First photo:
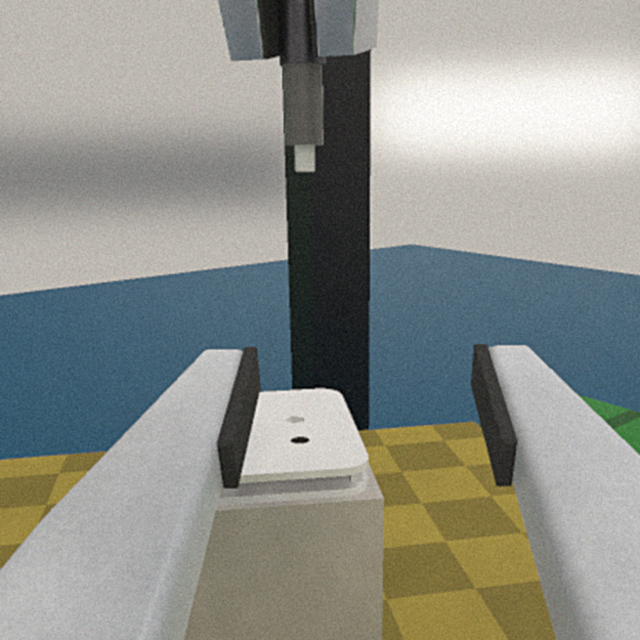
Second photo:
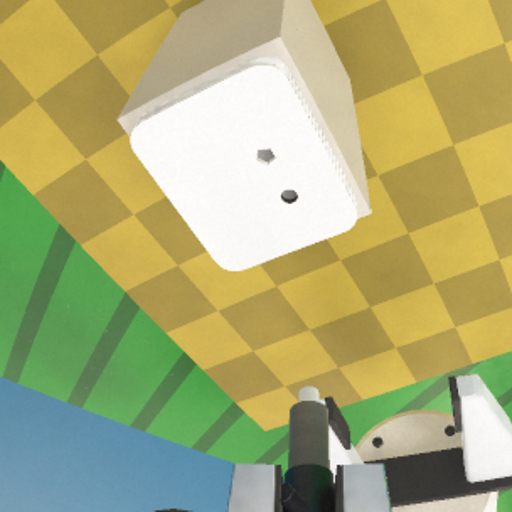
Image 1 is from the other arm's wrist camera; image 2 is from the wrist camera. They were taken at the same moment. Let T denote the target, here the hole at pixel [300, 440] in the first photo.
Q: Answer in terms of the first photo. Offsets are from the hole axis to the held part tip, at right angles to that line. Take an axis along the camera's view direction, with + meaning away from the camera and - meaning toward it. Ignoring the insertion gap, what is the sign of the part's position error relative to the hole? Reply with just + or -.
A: -
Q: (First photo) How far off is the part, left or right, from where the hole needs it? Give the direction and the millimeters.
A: 3 mm right
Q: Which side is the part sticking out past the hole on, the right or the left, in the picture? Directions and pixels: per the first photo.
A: right
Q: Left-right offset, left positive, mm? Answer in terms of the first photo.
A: -3 mm
